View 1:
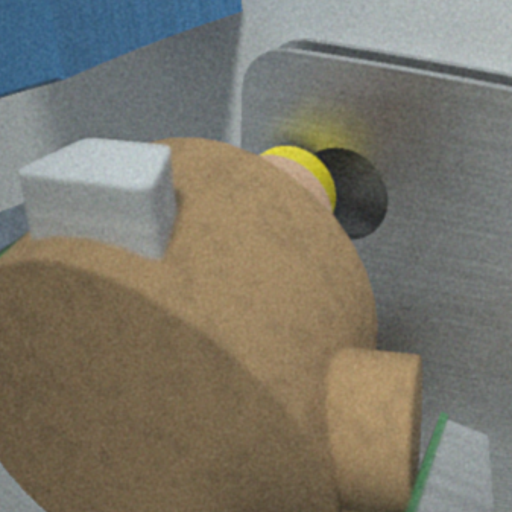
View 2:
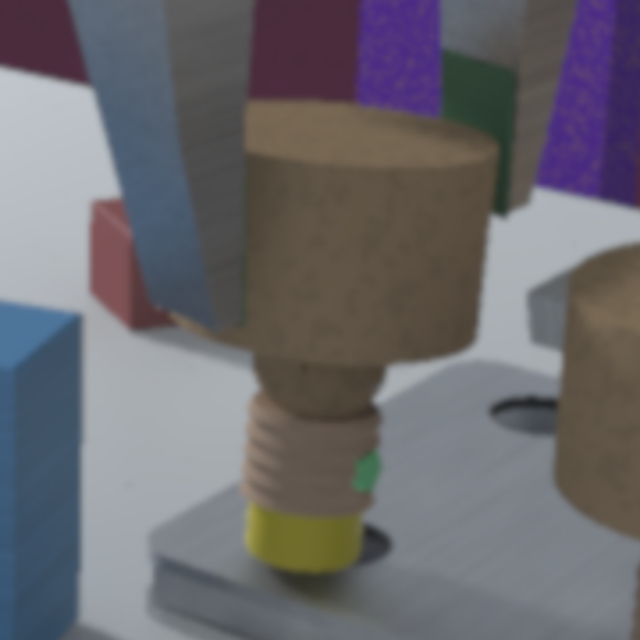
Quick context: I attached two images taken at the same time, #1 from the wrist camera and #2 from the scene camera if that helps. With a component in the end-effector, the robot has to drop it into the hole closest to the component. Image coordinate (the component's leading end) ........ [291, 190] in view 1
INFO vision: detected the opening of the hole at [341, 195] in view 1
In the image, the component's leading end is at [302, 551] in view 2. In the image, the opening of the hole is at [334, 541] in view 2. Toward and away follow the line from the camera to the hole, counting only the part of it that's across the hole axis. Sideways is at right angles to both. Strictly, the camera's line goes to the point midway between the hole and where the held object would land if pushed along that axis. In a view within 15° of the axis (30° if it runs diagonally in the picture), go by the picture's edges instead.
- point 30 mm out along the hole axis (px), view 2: [343, 356]
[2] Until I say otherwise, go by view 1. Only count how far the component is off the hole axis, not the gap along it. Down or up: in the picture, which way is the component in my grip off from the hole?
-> up
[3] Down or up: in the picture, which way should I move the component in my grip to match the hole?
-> down
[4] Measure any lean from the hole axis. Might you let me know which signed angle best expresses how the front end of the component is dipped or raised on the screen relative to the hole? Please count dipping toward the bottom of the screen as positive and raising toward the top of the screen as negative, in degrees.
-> -4.3°
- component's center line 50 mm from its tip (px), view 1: [172, 376]
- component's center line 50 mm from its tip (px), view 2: [332, 224]
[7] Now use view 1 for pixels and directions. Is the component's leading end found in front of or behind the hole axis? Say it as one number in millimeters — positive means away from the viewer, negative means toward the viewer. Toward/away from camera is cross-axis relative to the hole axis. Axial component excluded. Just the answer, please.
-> 5.4
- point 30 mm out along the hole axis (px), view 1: [271, 286]
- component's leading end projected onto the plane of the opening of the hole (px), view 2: [301, 562]
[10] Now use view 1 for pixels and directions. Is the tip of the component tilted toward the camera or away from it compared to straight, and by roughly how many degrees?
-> Away from the camera, 4.3°
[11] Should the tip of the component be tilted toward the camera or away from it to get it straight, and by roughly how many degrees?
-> Toward the camera, 4.3°
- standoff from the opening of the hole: 1.7 mm
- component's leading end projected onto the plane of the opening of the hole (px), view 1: [295, 186]
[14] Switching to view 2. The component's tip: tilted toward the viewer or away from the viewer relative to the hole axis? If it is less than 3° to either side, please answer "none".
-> toward
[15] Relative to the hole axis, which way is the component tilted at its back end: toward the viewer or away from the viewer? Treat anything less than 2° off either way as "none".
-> away
